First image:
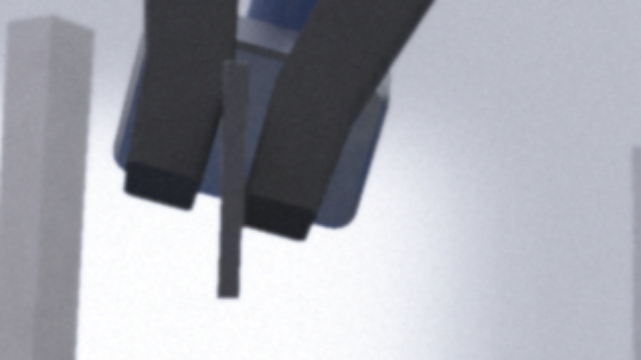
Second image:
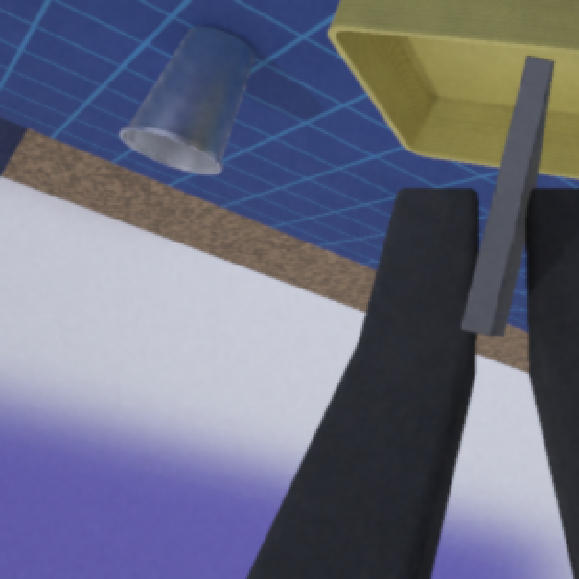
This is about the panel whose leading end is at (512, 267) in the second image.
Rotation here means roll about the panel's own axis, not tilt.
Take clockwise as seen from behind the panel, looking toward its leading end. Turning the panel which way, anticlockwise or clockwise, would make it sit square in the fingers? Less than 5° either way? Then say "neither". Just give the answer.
anticlockwise
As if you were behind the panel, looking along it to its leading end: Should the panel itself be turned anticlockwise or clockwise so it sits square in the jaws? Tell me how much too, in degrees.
13° anticlockwise
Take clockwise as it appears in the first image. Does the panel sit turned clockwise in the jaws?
no
